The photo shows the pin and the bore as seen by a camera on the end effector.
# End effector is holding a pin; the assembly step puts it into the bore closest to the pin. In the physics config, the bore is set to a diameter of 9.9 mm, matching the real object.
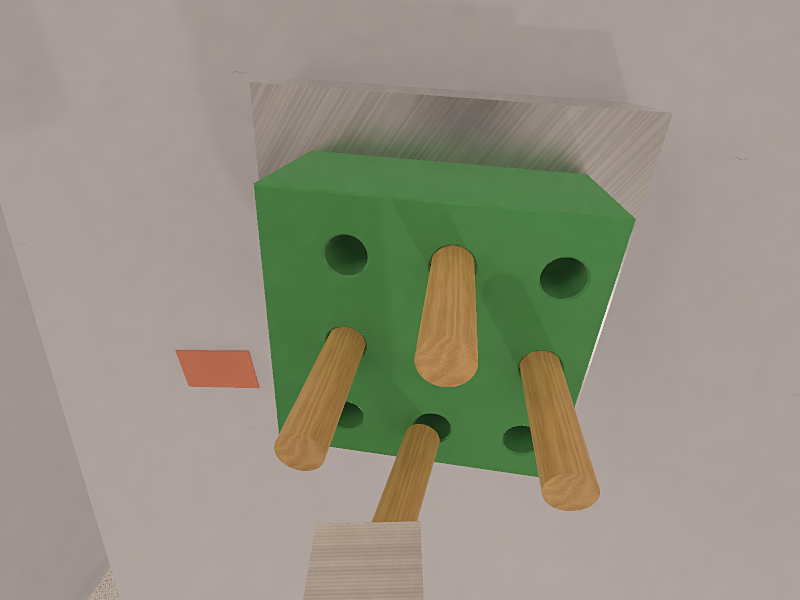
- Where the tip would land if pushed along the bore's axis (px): (422, 435)
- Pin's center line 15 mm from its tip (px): (408, 480)
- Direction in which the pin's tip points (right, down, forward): [0.27, -0.42, 0.86]
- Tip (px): (422, 437)
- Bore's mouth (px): (432, 428)
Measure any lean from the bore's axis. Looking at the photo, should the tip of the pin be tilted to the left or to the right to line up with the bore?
To the left.
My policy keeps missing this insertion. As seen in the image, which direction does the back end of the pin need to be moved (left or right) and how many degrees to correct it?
Right, 8 degrees
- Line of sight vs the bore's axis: 44°
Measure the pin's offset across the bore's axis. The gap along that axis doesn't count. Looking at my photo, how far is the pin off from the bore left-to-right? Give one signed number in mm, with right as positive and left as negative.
-2 mm
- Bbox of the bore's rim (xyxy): [414, 414, 450, 441]
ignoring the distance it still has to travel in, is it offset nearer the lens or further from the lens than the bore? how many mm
further from the lens, 3 mm
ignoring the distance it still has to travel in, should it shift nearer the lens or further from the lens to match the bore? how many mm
nearer the lens, 3 mm
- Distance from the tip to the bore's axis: 4 mm
